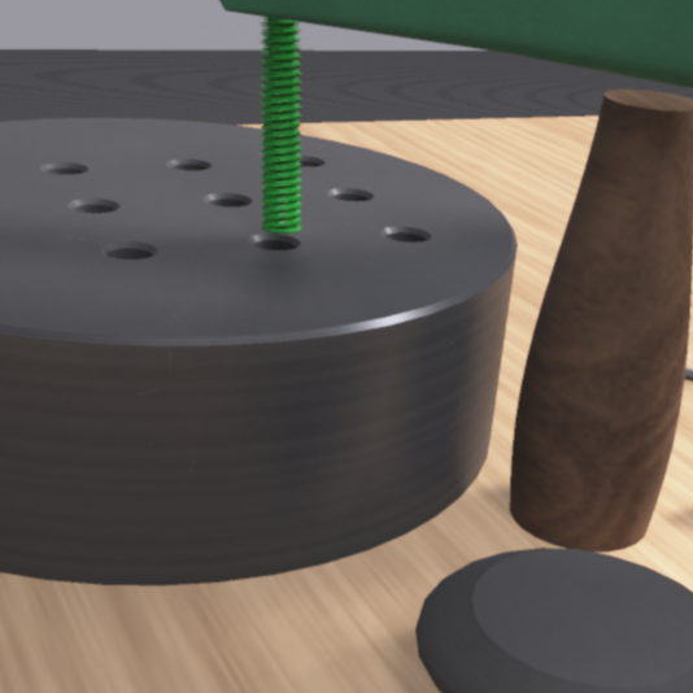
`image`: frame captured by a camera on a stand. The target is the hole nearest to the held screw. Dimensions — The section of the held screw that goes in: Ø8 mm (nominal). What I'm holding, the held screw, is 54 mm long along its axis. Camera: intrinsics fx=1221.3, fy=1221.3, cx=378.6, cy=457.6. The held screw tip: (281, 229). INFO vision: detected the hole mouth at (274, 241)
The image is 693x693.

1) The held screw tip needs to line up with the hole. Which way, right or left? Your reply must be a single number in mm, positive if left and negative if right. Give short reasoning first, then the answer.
Bottom at (281, 229), hole at (274, 241)
Gap along the axis ≈ 2.6 mm
Pushed straight in, it lands at (280, 242)
Its miss has a component of 6.3 px right
Scale that way ≈ 5.06 px/mm
Offset = 6.3 / 5.06 = 1.2 mm
Answer: 1.2
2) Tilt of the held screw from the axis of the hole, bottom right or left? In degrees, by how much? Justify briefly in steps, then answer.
Bottom at (281, 229)
30 mm back along its center line: (280, 70)
If it were straight, that would be at (288, 73)
The difference has a component of 7.7 px left
At about 5.37 px/mm, that's 7.7 / 5.37 = 1.4 mm
Its tail end leans asin(1.4 / 30) = 3° that way, so its bottom points right
Answer: Right, 3 deg
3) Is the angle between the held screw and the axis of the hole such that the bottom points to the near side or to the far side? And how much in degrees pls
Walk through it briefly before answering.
Bottom at (281, 229)
30 mm back along its center line: (280, 70)
If it were straight, that would be at (288, 73)
The difference has a component of 2.6 px to the far side
At about 1.01 px/mm, that's 2.6 / 1.01 = 2.6 mm
Its tail end leans asin(2.6 / 30) = 5° that way, so its bottom points to the near side
Answer: Near side, 5 deg
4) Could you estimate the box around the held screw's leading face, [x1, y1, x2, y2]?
[261, 225, 300, 233]
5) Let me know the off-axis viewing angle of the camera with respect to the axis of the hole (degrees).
72 deg
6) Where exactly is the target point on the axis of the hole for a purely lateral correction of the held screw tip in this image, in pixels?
(274, 229)
